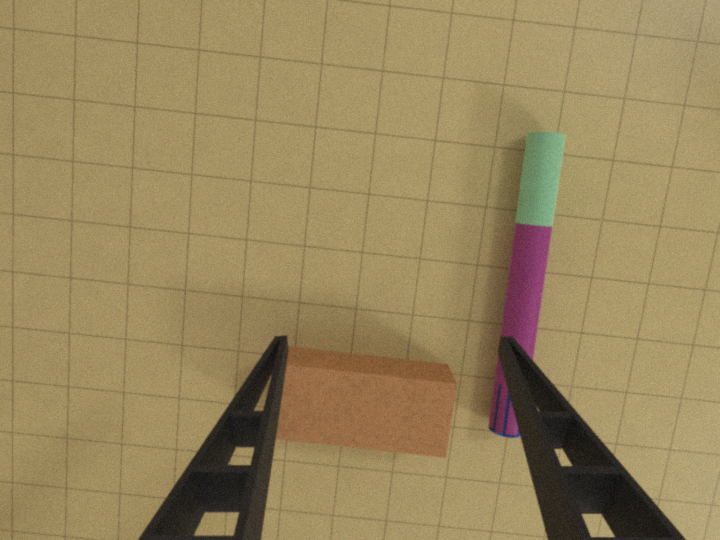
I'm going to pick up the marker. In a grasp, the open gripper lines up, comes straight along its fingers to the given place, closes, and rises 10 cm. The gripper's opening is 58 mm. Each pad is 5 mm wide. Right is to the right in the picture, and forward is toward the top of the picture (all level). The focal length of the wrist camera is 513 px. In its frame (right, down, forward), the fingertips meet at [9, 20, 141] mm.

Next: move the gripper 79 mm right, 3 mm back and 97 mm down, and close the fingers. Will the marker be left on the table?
No
